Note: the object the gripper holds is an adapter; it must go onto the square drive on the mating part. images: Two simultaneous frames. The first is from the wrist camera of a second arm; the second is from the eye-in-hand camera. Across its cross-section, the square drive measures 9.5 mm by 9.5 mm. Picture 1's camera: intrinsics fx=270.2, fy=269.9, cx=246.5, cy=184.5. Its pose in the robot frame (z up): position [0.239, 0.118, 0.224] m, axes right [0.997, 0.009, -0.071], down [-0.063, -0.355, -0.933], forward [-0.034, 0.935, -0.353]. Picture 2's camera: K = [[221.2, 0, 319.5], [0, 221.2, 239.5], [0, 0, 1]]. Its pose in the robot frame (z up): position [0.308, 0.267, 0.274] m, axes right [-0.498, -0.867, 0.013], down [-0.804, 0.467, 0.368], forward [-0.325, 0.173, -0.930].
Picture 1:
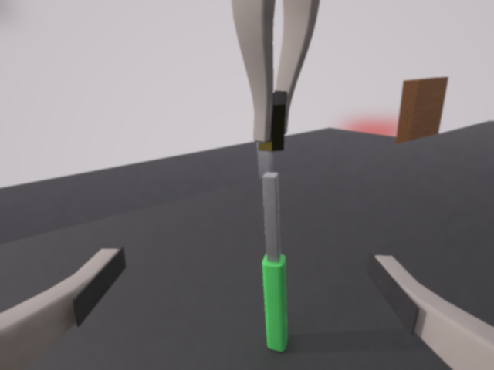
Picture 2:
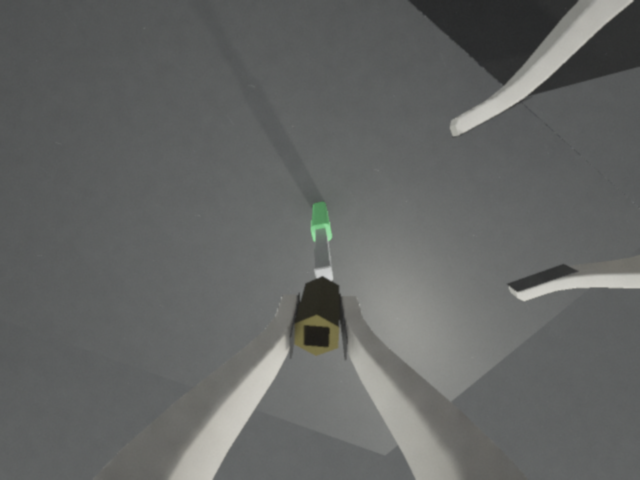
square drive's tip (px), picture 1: (270, 174)
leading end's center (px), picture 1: (270, 149)
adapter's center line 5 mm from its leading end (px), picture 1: (270, 141)
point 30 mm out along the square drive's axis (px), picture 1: (268, 131)
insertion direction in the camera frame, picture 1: [0.07, 0.93, 0.35]
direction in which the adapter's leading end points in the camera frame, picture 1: [0.00, 0.96, 0.29]
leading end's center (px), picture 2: (322, 292)
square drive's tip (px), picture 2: (323, 275)
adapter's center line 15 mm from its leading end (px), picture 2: (319, 311)
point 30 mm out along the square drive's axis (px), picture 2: (325, 309)
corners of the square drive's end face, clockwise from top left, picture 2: (315, 270), (329, 267), (332, 279), (318, 282)
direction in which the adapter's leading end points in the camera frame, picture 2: [0.08, -0.34, 0.94]
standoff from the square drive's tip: 17.5 mm
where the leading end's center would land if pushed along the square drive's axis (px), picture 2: (321, 274)
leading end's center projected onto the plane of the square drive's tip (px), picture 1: (271, 173)
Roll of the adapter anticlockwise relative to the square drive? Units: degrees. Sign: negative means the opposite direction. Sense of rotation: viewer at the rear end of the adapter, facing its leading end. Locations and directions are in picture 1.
-13.2
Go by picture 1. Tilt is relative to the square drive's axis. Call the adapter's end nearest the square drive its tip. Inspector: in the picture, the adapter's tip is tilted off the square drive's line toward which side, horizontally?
Left
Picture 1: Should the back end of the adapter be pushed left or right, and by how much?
Left, 3.9°
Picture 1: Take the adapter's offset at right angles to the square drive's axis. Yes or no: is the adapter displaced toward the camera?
No
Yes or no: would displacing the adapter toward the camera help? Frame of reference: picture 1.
Yes
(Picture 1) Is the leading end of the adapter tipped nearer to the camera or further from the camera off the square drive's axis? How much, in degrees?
4.2 degrees nearer
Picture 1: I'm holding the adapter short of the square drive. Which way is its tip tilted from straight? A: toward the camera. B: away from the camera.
A
